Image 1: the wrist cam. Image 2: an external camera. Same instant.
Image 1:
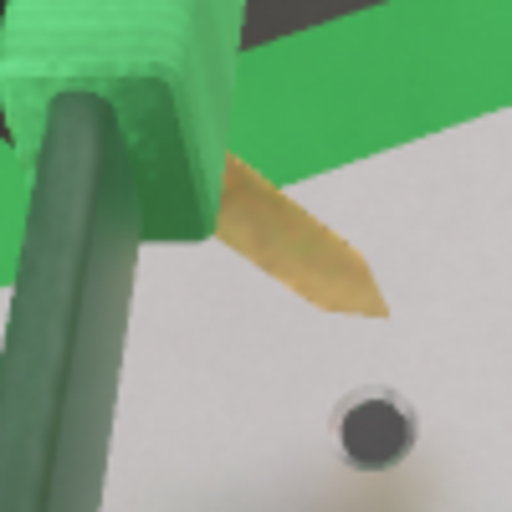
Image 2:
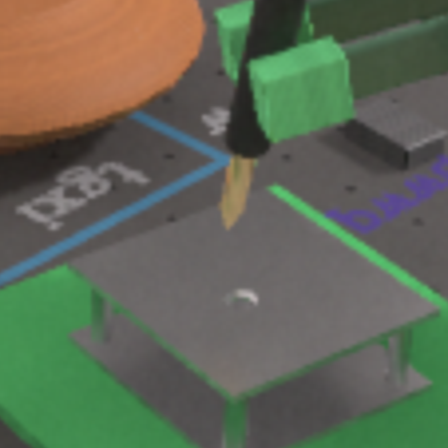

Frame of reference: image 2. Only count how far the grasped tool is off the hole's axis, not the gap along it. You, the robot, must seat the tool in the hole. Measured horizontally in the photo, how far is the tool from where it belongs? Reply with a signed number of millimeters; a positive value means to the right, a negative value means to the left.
-4 mm

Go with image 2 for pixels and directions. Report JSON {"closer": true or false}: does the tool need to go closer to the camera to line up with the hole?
{"closer": true}

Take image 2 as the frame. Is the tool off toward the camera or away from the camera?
away from the camera

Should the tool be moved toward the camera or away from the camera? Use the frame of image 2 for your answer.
toward the camera

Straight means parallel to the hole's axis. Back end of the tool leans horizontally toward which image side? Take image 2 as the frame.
Right

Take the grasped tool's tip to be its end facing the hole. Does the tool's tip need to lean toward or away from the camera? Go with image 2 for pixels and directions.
It needs to lean toward the camera.

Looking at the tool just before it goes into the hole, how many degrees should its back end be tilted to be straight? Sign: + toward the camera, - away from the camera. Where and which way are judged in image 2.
-20°

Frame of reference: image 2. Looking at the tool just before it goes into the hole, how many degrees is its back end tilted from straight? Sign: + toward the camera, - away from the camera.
+20°
